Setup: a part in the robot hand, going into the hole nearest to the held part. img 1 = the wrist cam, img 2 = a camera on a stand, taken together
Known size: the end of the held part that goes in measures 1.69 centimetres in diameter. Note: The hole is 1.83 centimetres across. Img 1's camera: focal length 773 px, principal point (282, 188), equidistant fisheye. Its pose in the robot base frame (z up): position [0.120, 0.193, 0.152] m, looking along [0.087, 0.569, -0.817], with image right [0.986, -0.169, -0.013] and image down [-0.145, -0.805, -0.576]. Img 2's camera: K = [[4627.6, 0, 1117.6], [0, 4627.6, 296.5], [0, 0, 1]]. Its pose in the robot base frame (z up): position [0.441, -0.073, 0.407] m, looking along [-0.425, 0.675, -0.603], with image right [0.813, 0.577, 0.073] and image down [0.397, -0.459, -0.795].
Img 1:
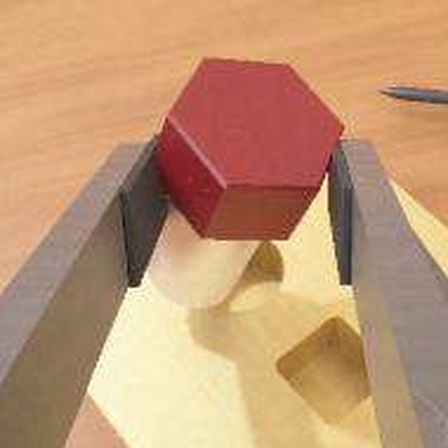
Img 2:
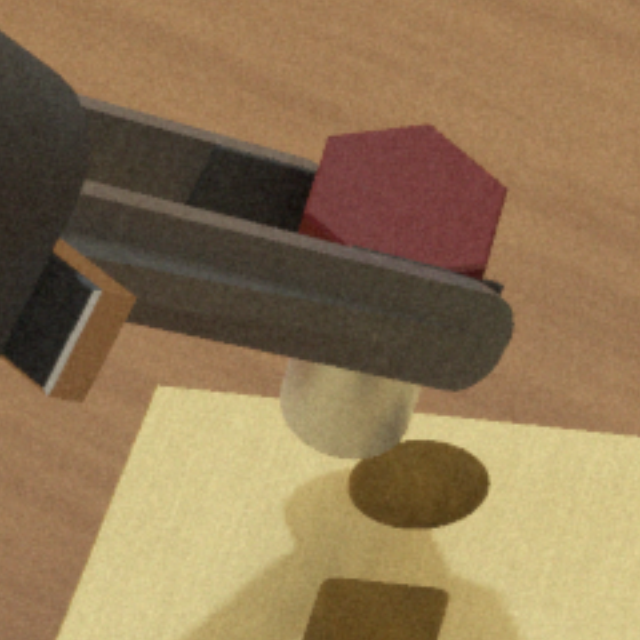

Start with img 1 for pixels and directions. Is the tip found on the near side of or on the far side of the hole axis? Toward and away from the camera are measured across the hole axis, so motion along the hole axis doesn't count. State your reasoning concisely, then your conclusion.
Img 1: tip at (190, 268), hole at (238, 269)
Img 2: tip at (344, 410), hole at (418, 484)
Let g be the gap along the axis, d the offset away from img 1's camera, and s the offset to the right in img 1
s ≈ -8.9 mm
In img 1 it looks 1.2 mm out along the axis: 0.49 g + 0.87 d + 0.05 s = 1.2
In img 2 it looks 9.7 mm out along the axis: 0.77 g + 0.48 d - 0.42 s = 9.7
Solving: g = 10.1 mm, d = -3.8 mm
Final answer: Near side

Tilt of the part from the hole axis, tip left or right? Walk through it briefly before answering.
Tip at (190, 268)
30 mm back along its center line: (233, 176)
If it were straight, that would be at (168, 170)
The difference has a component of 63.4 px right
At about 6.64 px/mm, that's 63.4 / 6.64 = 9.5 mm
Its back end leans asin(9.5 / 30) = 18° that way, so its tip points left
Final answer: Left
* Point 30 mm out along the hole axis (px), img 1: (227, 180)
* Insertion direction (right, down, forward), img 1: [0.01, 0.58, 0.82]
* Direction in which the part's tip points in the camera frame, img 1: [-0.31, 0.55, 0.78]
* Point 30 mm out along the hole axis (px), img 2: (414, 300)
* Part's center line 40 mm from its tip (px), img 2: (401, 219)
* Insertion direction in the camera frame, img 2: [-0.07, 0.79, 0.60]
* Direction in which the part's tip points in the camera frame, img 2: [-0.30, 0.60, 0.74]
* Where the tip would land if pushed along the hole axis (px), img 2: (346, 471)
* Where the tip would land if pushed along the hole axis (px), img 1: (196, 294)

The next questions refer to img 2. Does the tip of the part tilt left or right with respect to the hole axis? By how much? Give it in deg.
Left, 11 degrees

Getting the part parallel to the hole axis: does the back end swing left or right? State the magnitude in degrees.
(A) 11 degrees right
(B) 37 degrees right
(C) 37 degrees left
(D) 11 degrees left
D
